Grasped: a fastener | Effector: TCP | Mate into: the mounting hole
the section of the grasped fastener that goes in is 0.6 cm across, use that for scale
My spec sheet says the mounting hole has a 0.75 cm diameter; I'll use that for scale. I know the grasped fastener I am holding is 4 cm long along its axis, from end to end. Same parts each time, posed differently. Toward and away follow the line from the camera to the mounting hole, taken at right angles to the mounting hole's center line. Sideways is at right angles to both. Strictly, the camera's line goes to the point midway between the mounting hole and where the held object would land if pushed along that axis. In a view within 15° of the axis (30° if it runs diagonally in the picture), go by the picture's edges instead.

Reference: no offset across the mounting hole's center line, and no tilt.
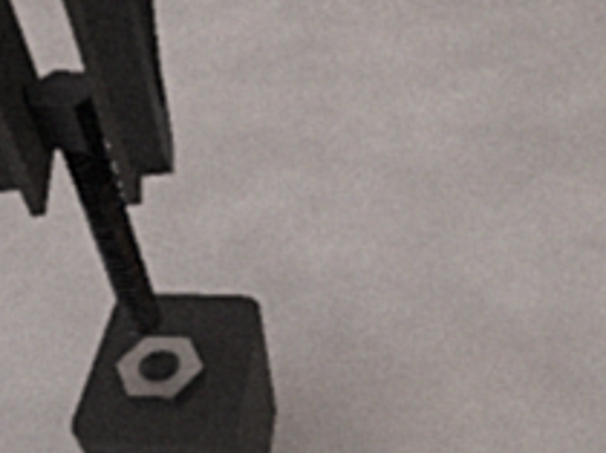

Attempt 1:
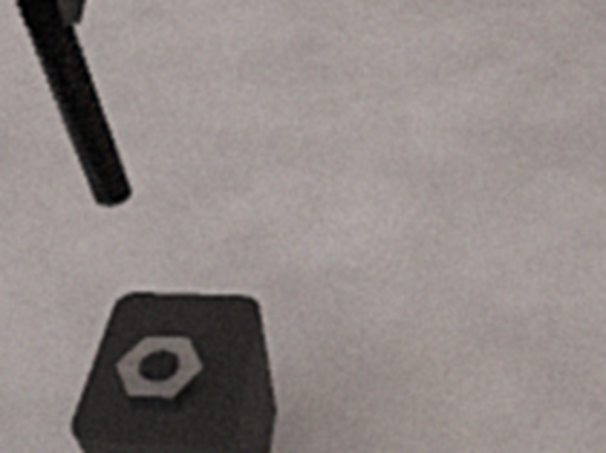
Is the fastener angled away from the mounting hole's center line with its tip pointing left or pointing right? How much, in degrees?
2° right
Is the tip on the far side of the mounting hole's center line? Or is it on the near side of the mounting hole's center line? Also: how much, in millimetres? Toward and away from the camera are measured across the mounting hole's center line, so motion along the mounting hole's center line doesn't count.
10 mm to the far side

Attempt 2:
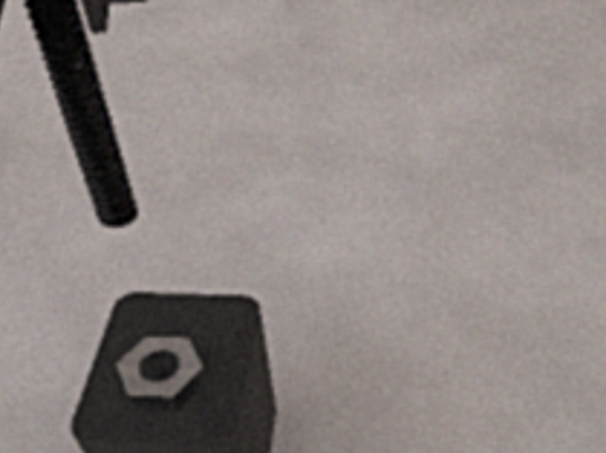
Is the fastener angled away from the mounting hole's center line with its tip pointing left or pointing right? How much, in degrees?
1° left
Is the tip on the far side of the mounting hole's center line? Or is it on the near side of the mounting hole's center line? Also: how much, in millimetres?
2 mm to the far side

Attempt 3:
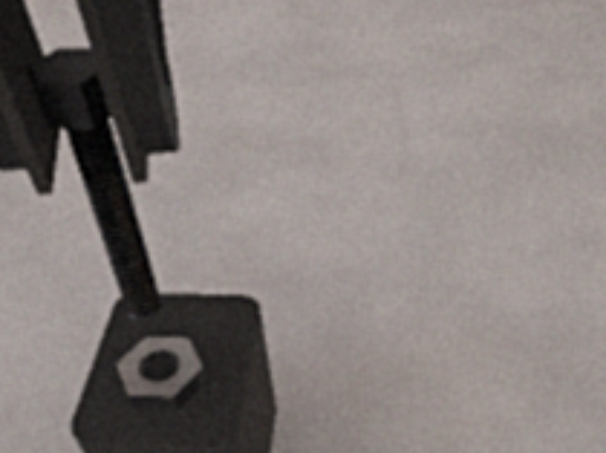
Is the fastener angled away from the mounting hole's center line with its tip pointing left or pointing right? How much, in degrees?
1° left
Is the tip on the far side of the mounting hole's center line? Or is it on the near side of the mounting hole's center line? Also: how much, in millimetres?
2 mm to the far side

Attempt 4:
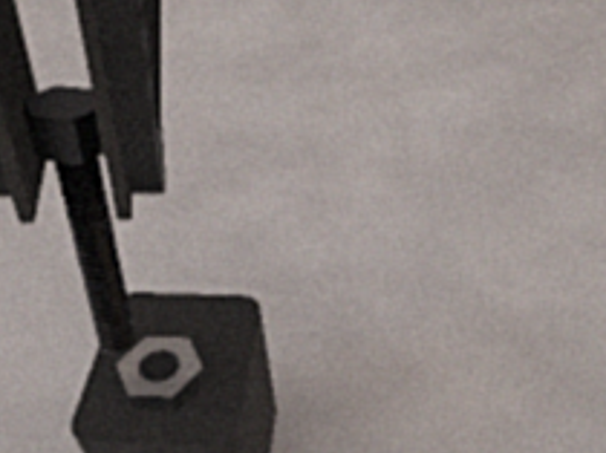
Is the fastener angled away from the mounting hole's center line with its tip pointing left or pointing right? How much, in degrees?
7° left
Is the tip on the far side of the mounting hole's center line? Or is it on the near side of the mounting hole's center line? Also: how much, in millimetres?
0 mm

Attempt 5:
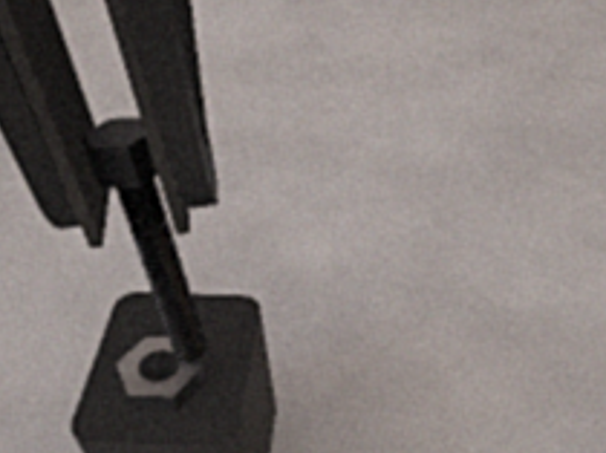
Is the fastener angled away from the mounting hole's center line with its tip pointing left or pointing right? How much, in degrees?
2° right

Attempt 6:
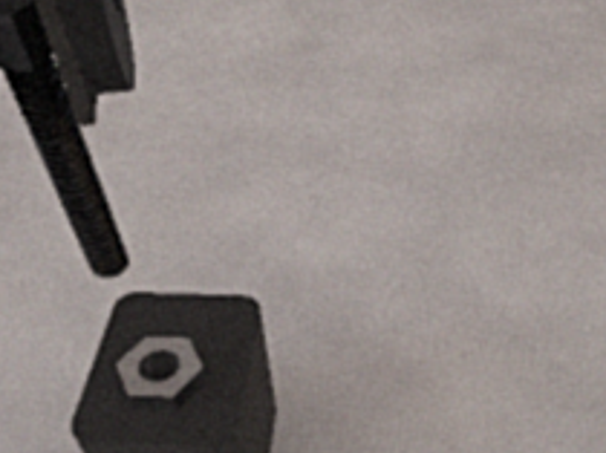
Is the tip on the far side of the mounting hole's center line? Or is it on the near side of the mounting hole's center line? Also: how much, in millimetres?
1 mm to the far side
